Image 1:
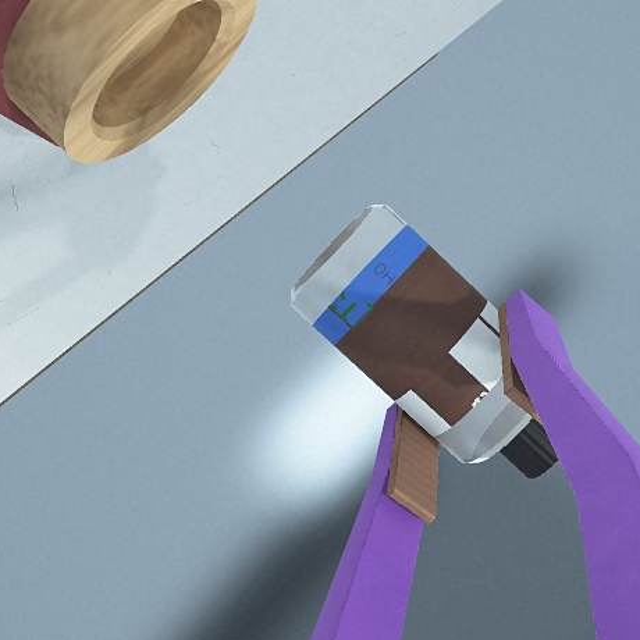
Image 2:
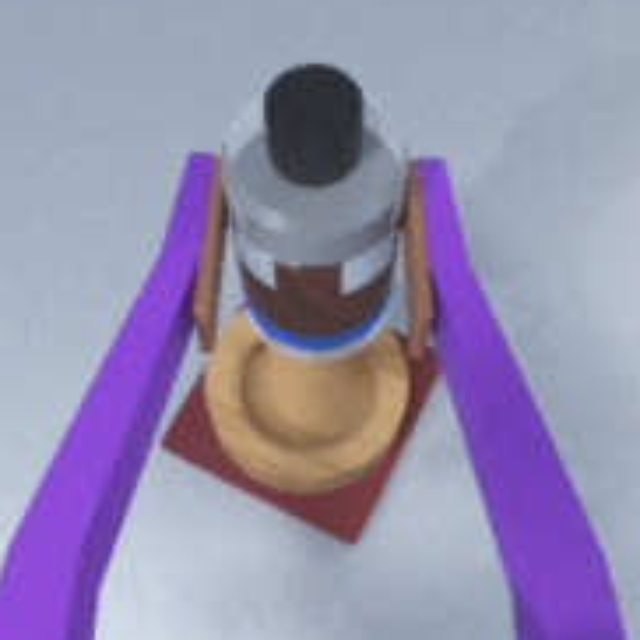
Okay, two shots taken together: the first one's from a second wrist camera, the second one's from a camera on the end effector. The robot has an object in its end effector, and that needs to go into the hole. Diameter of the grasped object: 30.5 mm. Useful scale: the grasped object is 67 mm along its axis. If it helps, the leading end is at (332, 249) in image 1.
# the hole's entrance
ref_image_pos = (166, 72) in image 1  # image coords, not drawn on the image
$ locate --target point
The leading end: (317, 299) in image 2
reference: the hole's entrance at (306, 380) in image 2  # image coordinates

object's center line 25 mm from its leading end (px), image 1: (415, 327)
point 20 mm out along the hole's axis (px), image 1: (235, 140)
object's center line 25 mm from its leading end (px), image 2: (316, 241)
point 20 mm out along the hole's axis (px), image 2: (306, 352)
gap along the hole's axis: 50.5 mm
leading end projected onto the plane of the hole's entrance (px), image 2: (314, 380)
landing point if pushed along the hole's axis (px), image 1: (160, 79)
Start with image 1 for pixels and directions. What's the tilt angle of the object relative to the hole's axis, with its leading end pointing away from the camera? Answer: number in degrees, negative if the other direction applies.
0
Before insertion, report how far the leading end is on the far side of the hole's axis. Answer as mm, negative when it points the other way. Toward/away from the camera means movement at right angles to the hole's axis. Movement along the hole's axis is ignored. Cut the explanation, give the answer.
0.9
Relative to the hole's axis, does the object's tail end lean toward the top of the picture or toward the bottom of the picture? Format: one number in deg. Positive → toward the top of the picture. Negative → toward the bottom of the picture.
1
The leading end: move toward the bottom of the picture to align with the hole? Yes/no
no
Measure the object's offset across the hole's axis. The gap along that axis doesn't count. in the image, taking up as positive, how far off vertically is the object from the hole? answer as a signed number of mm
-2.0 mm
